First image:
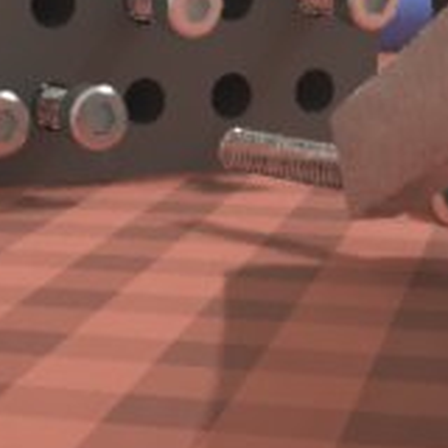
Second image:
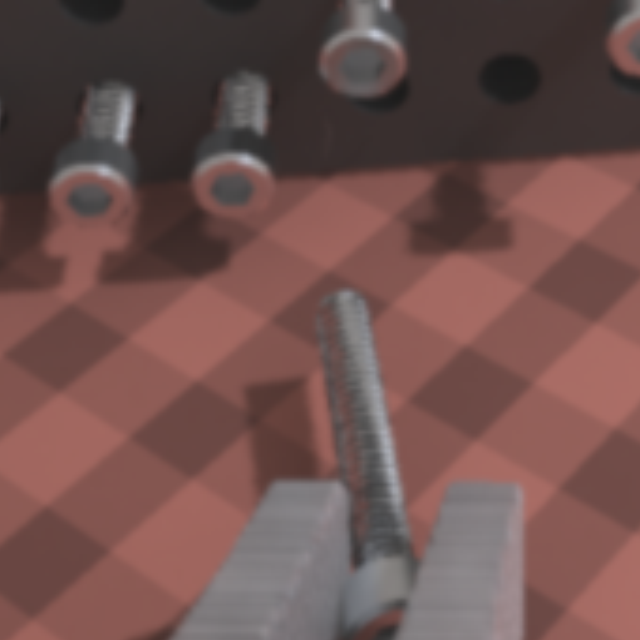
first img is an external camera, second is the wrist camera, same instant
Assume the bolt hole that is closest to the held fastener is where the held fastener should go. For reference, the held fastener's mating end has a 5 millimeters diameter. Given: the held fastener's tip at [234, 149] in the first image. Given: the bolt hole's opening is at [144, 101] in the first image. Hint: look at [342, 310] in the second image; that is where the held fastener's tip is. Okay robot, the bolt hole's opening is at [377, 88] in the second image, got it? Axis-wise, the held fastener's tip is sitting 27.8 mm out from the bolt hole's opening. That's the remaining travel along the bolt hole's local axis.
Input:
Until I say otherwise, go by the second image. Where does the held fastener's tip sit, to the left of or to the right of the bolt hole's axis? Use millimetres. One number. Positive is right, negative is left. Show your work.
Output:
Tip at [342, 310], bolt hole at [377, 88]
Gap along the axis ≈ 27.8 mm
Pushed straight in, it lands at [353, 111]
Its miss has a component of 23.1 px left
Scale that way ≈ 10.06 px/mm
Offset = 23.1 / 10.06 = 2.3 mm
So: -2.3
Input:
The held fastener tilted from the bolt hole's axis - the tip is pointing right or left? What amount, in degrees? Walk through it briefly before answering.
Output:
Tip at [342, 310]
30 mm back along its center line: [387, 585]
If it were straight, that would be at [325, 592]
The difference has a component of 61.4 px right
At about 13.21 px/mm, that's 61.4 / 13.21 = 4.6 mm
Its tail end leans asin(4.6 / 30) = 9° that way, so its tip points left
So: 9° left
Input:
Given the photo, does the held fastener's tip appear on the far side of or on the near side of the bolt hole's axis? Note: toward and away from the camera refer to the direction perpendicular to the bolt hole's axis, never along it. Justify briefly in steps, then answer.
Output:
The second image: tip at [342, 310], bolt hole at [377, 88]
The first image: tip at [234, 149], bolt hole at [144, 101]
Let g be the gap along the axis, d the offset away from the second image's camera, and s the offset to the right in the second image
s ≈ -2.3 mm
In the second image it looks 19.4 mm out along the axis: 0.61 g + 0.79 d + 0.01 s = 19.4
In the first image it looks 3.2 mm across the axis (down is positive): 0.99 d - 0.12 s = 3.2
Solving: g = 28.0 mm, d = 3.0 mm
So: far side
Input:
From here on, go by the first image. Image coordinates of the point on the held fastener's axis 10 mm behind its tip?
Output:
[291, 159]
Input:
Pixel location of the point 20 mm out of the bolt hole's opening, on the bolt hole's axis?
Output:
[220, 118]
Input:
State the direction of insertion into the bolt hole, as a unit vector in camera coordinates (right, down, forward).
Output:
[-0.39, -0.19, 0.90]
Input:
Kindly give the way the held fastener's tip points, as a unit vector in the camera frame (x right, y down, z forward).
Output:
[-0.53, -0.18, 0.83]
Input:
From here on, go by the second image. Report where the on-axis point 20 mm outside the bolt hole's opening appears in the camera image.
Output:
[371, 224]
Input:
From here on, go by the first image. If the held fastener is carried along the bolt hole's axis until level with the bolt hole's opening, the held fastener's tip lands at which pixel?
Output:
[126, 123]
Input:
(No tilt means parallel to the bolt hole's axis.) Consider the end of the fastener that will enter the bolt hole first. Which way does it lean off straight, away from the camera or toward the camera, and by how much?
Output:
Toward the camera, 9°
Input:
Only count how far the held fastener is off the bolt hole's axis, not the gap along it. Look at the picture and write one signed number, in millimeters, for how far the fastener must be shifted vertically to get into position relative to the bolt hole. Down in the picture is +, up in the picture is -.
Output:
-3.3 mm
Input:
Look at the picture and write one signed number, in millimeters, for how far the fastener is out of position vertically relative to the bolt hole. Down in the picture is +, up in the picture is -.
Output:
+3.3 mm
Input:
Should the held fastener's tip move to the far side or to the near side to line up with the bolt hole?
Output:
far side
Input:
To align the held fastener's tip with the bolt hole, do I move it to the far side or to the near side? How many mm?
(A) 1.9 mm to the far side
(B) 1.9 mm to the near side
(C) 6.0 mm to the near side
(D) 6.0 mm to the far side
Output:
A
